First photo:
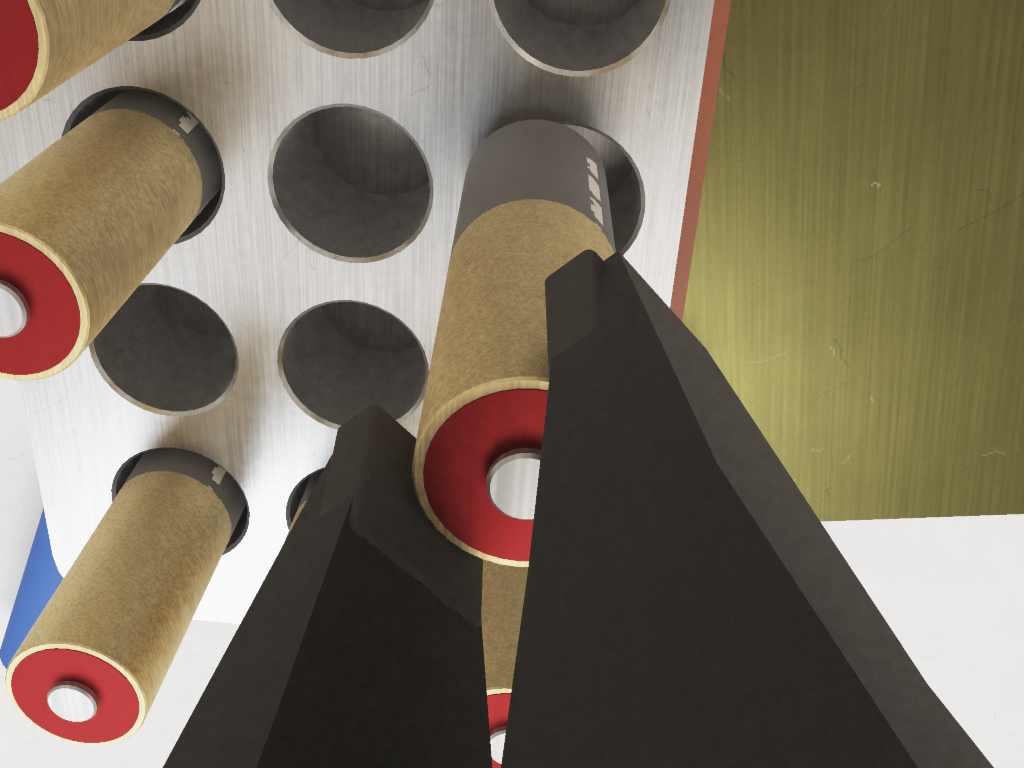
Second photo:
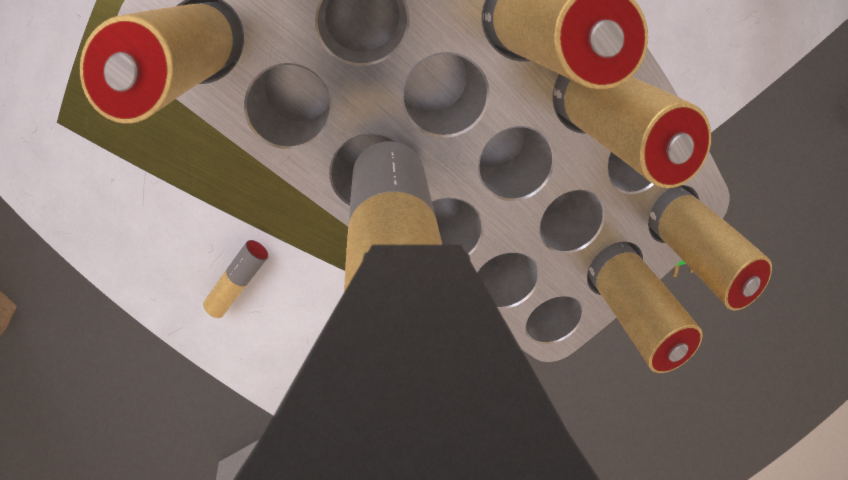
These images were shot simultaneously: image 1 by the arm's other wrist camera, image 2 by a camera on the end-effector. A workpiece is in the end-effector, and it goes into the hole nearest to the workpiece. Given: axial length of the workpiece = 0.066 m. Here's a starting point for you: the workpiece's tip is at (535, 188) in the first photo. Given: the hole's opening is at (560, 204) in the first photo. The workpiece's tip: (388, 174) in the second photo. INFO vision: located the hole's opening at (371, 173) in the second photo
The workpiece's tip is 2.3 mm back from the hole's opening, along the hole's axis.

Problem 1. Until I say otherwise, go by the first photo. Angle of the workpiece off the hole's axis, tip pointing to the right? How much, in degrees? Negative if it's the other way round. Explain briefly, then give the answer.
Tip at (535, 188)
50 mm back along its center line: (530, 383)
If it were straight, that would be at (502, 385)
The difference has a component of 26.9 px to the right
At about 11.07 px/mm, that's 26.9 / 11.07 = 2.4 mm
Its rear end leans asin(2.4 / 50) = 3° that way, so its tip points to the left
Answer: -3
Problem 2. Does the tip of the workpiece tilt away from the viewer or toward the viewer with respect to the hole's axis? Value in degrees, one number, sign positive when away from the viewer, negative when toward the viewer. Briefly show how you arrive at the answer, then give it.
If it were straight, the workpiece would be seen about 21° from end-on
It's seen about 20° from end-on
Its rear end leans 21 - 20 = 1° toward the viewer, so its tip points away from the viewer
Answer: 1
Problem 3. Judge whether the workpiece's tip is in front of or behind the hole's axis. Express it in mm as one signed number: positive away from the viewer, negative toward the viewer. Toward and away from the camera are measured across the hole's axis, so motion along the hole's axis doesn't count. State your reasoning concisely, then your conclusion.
The first photo: tip at (535, 188), hole at (560, 204)
The second photo: tip at (388, 174), hole at (371, 173)
Let g be the gap along the axis, d the offset away from the first photo's camera, and s the offset to the right in the first photo
s ≈ -3.5 mm
In the first photo it looks -1.6 mm out along the axis: 0.37 g + 0.93 d + 0.03 s = -1.6
In the second photo it looks 0.5 mm out along the axis: 0.38 g - 0.68 d + 0.62 s = 0.5
Solving: g = 2.4 mm, d = -2.6 mm
Answer: -2.6
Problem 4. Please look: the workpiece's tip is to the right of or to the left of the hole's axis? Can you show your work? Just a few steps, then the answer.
Tip at (535, 188), hole at (560, 204)
Gap along the axis ≈ 2.3 mm
Pushed straight in, it lands at (536, 181)
Its miss has a component of 26.9 px to the left
Scale that way ≈ 7.65 px/mm
Offset = 26.9 / 7.65 = 3.5 mm
Answer: left
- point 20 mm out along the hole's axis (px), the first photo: (553, 267)
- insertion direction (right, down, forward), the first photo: [0.08, -0.50, 0.86]
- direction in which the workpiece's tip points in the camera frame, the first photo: [0.03, -0.50, 0.86]
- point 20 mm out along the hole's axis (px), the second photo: (373, 207)
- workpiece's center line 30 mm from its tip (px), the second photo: (393, 237)
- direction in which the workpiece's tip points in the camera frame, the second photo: [-0.10, -0.55, 0.83]
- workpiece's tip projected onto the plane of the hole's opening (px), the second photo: (388, 170)
